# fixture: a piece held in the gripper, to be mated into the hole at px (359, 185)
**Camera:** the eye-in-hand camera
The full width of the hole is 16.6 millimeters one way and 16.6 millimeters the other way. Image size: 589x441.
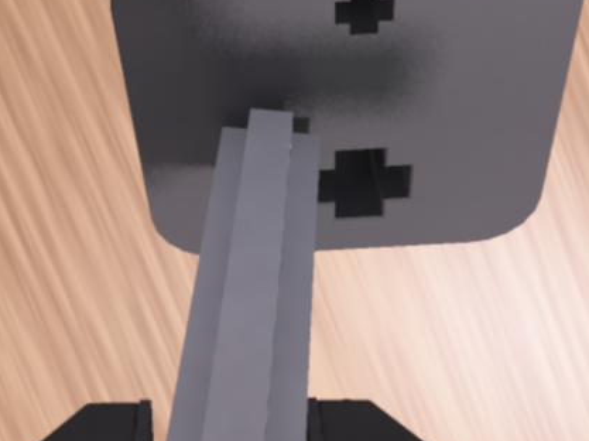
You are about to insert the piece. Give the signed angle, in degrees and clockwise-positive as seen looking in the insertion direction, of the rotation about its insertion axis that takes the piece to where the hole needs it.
-4°
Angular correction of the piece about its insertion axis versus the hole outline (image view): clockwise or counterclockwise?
counterclockwise
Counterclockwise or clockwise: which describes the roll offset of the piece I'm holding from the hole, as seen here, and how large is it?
Clockwise, 4°.
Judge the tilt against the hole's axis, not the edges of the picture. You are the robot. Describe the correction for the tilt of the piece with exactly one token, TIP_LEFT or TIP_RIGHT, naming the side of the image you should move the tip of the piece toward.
TIP_LEFT
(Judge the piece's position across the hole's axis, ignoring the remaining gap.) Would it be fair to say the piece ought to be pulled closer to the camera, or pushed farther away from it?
pushed
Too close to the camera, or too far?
Too close.
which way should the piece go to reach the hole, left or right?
right
